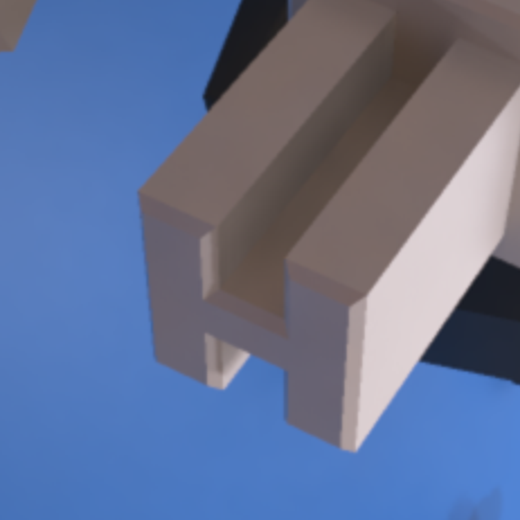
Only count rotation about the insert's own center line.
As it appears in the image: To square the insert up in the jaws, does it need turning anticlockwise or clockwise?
Anticlockwise
